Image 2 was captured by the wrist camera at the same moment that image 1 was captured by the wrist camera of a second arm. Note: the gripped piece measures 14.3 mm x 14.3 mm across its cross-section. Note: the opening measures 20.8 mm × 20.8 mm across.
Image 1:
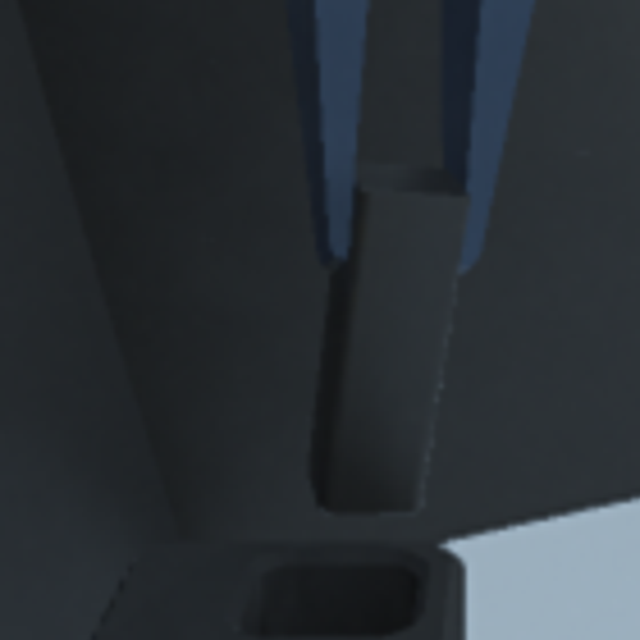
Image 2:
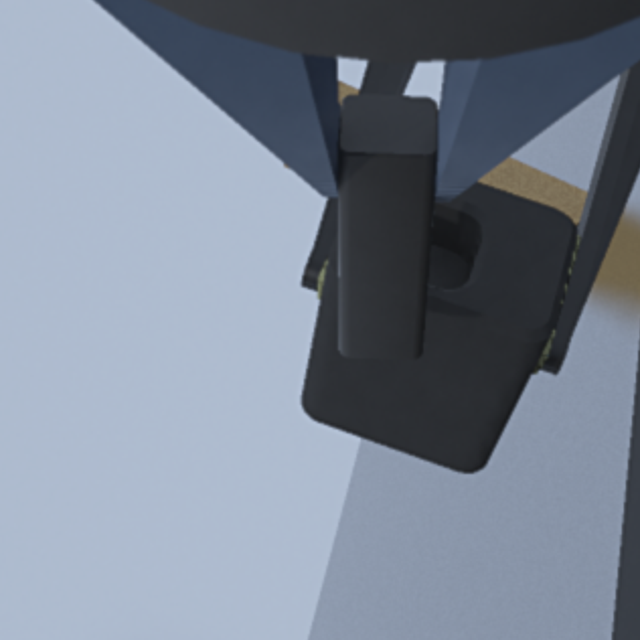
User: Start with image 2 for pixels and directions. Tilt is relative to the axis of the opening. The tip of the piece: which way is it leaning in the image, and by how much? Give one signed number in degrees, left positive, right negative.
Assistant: -9°

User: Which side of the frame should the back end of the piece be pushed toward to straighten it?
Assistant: Right

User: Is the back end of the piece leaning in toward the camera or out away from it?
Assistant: away

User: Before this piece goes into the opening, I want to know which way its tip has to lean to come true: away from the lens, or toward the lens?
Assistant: Away from the lens

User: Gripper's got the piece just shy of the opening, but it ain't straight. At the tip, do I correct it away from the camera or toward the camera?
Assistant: Away

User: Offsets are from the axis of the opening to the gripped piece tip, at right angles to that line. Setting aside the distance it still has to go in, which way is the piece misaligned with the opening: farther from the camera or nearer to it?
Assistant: Nearer

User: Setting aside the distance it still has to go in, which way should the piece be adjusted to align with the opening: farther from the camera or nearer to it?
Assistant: Farther

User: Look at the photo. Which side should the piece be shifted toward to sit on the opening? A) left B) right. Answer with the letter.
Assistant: B

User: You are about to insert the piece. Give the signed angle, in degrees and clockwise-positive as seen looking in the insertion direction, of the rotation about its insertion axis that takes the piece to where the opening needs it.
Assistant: +15°
